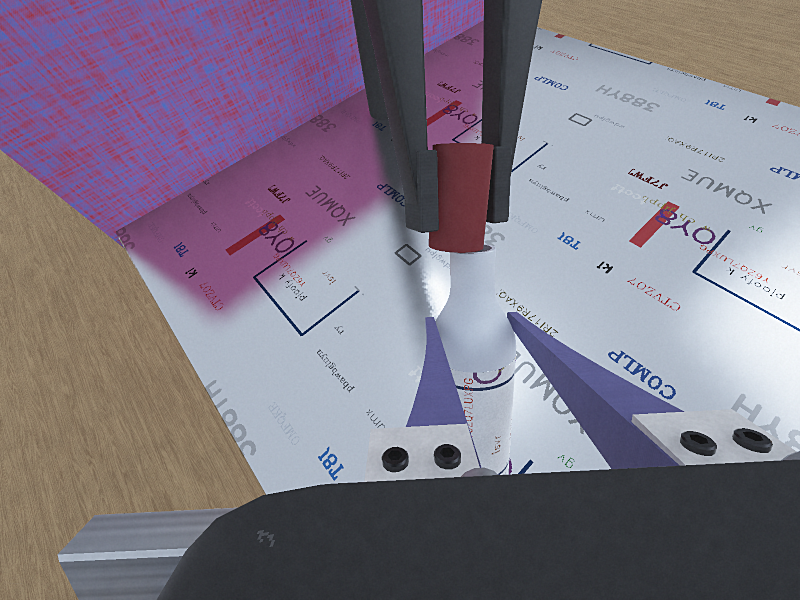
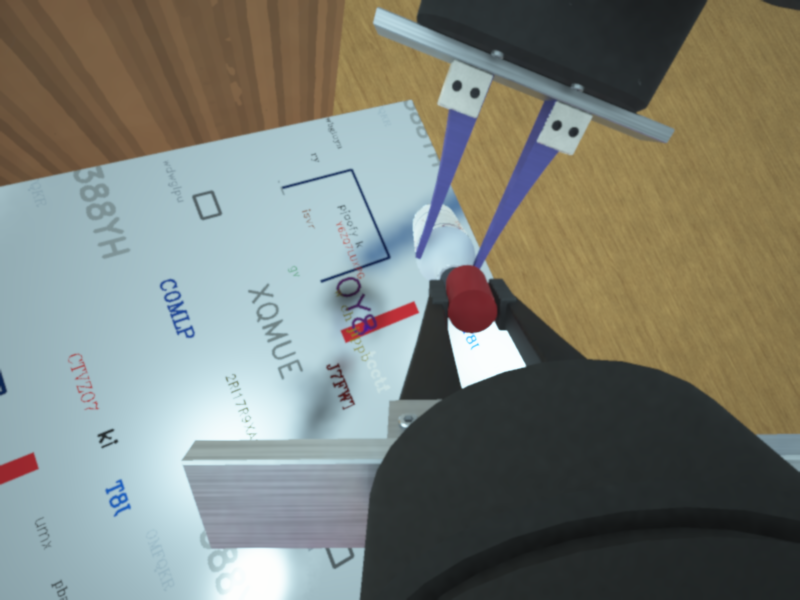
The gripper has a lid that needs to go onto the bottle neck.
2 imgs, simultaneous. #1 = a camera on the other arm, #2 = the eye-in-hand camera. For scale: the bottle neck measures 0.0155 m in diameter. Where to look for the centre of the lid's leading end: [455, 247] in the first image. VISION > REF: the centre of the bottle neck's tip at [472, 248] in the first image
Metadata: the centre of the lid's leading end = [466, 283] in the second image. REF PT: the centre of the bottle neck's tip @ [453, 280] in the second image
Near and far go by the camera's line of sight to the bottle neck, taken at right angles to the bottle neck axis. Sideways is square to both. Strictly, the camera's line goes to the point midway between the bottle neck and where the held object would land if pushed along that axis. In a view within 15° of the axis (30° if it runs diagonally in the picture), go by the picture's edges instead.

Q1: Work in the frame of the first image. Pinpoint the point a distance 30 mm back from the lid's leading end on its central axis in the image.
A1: [462, 151]

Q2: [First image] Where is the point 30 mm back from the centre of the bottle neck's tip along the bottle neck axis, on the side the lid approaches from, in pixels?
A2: [473, 152]

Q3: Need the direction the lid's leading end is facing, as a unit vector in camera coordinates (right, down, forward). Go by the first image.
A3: [-0.01, 0.94, 0.35]

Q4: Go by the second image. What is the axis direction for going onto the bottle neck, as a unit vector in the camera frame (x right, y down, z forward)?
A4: [0.01, -0.40, 0.92]

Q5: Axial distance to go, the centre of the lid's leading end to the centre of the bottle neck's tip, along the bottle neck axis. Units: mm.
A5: 0.9 mm

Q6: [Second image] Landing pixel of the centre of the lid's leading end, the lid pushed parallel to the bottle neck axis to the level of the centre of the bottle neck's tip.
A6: [465, 283]

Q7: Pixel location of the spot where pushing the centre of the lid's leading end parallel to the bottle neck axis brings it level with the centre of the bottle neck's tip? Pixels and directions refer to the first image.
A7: [455, 249]

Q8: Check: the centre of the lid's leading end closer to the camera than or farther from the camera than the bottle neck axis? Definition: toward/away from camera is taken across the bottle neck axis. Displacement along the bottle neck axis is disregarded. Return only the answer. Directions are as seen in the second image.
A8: Farther

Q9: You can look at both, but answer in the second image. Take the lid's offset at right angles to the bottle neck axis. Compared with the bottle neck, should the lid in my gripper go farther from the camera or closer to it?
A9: It should go closer to the camera.

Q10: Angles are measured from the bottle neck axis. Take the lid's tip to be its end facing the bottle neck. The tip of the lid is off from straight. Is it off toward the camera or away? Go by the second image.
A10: away

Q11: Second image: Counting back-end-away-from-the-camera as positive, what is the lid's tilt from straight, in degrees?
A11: -3 degrees

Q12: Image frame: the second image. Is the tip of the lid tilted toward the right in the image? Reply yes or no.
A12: yes

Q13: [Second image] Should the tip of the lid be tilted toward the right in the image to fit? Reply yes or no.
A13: no

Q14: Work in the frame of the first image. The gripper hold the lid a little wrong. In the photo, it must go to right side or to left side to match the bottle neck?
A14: Right side

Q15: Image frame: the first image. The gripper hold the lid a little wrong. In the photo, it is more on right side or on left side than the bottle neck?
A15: Left side
